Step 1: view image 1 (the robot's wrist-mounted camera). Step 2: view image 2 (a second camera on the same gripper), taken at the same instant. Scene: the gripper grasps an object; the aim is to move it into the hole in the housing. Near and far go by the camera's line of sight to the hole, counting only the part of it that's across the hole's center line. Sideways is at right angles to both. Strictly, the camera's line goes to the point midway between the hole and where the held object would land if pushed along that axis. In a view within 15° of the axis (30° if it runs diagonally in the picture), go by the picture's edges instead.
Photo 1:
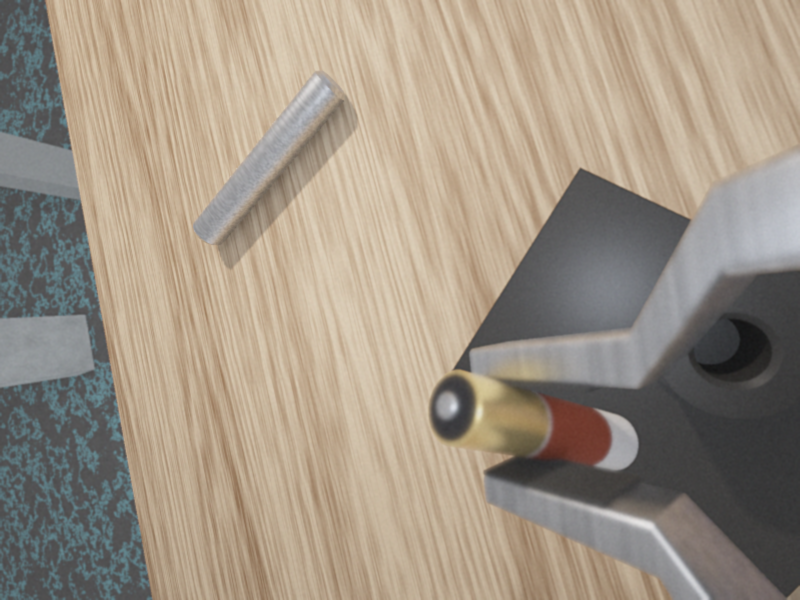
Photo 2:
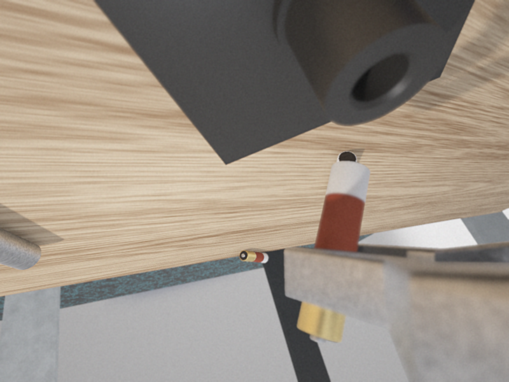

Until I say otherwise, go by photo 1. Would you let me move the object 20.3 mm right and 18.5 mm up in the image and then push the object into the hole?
Not yet. Tilt the object's back end 28 degrees right and 17 degrees down in the image, pivoting on its tip. Then make that move, and slide it straight in.
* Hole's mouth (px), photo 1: (733, 351)
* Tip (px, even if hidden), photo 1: (611, 441)
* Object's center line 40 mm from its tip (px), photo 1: (470, 411)
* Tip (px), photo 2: (350, 168)
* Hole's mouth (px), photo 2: (382, 84)
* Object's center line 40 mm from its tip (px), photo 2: (321, 317)
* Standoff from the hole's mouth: 3.8 mm
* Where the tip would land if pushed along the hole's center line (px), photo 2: (345, 158)
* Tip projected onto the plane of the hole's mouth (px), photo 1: (611, 435)
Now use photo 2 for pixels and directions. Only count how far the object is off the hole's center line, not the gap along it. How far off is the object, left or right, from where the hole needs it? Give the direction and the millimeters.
15.4 mm left
